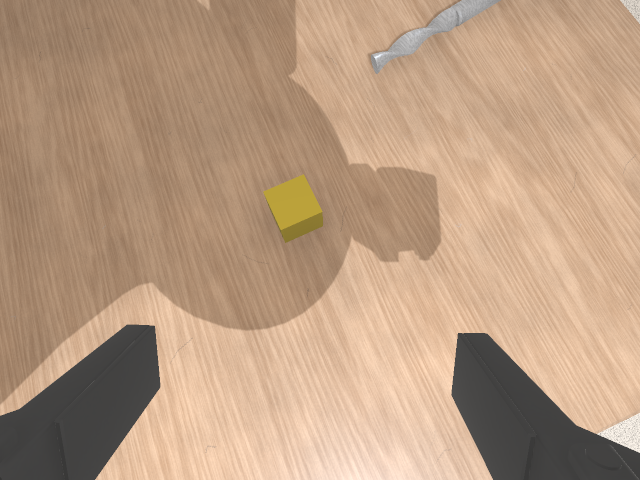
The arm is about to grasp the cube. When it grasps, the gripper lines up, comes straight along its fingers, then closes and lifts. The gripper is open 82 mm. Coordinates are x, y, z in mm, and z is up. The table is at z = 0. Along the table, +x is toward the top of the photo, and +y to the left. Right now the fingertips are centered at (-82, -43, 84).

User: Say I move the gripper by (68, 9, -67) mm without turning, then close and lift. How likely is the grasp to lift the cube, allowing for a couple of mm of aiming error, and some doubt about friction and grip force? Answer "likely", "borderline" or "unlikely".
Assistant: borderline
